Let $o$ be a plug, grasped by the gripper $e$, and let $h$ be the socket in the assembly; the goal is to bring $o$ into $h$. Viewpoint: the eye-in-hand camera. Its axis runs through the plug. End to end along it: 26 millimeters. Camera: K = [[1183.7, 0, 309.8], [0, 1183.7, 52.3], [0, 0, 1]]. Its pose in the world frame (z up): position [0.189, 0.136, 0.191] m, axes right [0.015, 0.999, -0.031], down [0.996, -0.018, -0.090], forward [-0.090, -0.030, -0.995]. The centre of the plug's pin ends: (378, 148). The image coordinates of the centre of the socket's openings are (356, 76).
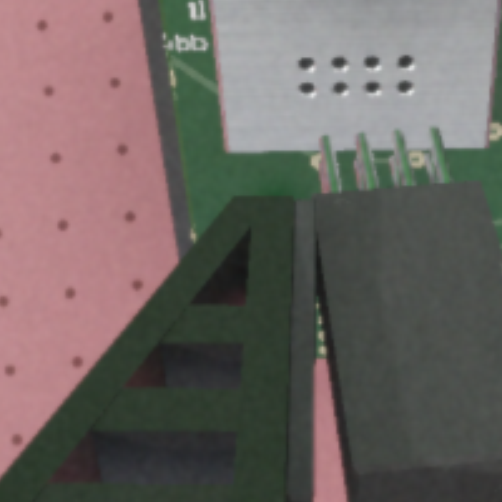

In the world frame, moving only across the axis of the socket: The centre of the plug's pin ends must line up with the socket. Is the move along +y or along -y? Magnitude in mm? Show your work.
Move right ≈ -1.5 mm, along [-0.02, 1.00, 0.02]
Move to the far side ≈ 0.9 mm, along [0.71, 0.03, -0.70]
y: -1.5 × 1.0 + 0.9 × 0.03 = -1.5 mm
=> -y, 1.5 mm
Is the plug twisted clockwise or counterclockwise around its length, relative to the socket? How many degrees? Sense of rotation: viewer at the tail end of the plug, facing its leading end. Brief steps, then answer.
Across its leading end, its midline runs from (320, 153) to (436, 144)
Matched to the socket, that would run from (320, 154) to (436, 142)
So it's rolled about 2° clockwise
=> Clockwise, 2 degrees
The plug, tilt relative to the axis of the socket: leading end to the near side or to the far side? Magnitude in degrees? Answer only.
Near side, 1 degree
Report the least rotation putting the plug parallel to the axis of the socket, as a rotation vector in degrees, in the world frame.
[5, -1, -5]
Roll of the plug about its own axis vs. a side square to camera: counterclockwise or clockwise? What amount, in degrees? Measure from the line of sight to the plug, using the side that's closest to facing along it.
Clockwise, 11 degrees
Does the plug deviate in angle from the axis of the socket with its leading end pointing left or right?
Left
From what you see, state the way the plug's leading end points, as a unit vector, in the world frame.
[-0.71, -0.12, -0.70]
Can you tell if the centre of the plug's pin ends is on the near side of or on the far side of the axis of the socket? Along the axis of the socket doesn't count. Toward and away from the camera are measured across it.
Near side
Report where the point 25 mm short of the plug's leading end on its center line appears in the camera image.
(449, 467)
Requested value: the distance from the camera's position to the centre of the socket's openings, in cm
9.2 cm
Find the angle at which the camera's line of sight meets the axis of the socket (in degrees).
41 degrees
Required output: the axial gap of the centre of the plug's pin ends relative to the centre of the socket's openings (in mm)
9.0 mm
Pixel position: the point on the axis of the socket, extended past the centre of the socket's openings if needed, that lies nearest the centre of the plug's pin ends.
(358, 158)
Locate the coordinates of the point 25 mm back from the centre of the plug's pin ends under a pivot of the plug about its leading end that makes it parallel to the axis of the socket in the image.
(393, 467)
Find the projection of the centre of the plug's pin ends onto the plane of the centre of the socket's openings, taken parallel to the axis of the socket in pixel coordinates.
(374, 66)
